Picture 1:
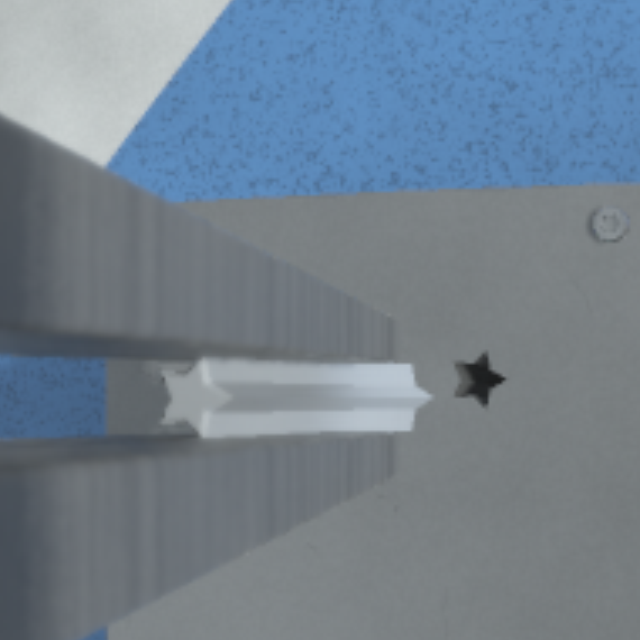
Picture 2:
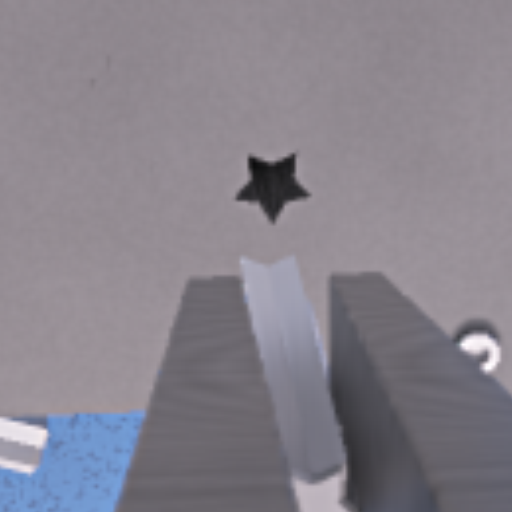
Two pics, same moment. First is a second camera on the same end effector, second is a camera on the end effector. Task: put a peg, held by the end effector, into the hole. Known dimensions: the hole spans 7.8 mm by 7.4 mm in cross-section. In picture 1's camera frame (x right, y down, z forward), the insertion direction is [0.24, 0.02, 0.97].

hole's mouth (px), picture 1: [477, 379]
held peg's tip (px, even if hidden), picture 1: [402, 397]
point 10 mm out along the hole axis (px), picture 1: [458, 377]
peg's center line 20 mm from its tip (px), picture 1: [331, 397]
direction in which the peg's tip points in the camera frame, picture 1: [0.31, 0.00, 0.95]
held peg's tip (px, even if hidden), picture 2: [267, 289]
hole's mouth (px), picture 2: [272, 185]
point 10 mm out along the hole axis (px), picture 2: [281, 219]
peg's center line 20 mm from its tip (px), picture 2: [283, 365]
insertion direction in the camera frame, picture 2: [-0.02, -0.26, 0.97]
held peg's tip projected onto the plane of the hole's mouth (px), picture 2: [241, 175]
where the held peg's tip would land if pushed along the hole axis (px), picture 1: [468, 402]

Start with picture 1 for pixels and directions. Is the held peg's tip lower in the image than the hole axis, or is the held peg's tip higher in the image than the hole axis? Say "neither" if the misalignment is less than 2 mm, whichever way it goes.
lower

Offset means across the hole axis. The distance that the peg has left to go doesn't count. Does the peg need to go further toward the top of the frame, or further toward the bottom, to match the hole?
Further toward the top

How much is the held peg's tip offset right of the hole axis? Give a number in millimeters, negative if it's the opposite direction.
-1.1

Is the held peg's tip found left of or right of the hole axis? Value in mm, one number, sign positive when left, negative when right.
+1.1

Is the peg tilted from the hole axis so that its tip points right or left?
right

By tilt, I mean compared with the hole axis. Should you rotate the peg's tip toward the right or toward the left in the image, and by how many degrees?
Toward the left, 4°

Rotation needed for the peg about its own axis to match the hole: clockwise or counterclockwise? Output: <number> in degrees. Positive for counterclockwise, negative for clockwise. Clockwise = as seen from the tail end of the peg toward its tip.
0

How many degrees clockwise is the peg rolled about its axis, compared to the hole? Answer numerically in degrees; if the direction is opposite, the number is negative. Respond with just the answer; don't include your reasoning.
0

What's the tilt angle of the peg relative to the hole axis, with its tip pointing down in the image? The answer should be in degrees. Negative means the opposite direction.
-1

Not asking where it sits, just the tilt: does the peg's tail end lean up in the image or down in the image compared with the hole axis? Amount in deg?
1 degree down

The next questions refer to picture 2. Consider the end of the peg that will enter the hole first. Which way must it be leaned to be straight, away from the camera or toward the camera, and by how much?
Toward the camera, 4°

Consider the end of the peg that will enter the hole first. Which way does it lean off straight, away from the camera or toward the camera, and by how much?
Away from the camera, 4°
